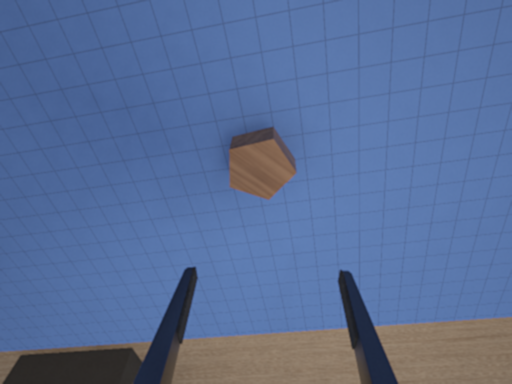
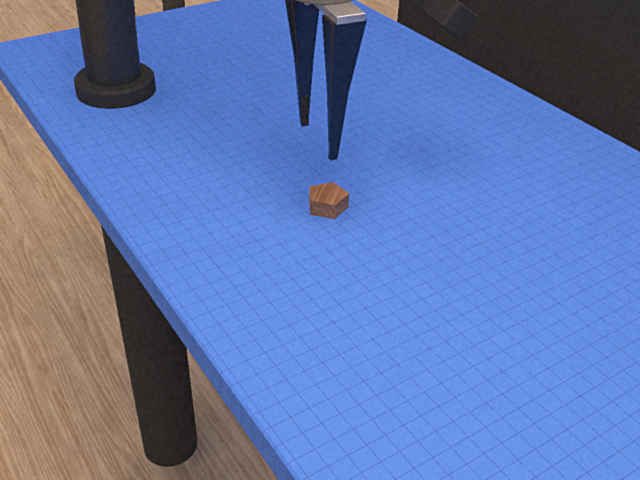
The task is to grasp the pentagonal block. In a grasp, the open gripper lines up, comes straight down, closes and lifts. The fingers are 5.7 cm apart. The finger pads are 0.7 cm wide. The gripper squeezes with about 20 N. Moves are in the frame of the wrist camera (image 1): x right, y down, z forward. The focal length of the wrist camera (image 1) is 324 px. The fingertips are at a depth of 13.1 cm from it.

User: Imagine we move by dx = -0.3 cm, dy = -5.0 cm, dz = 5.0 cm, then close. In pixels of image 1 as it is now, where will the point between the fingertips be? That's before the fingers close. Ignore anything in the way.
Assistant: [258, 162]

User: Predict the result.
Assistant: It's held firmly, and lifts cleanly.
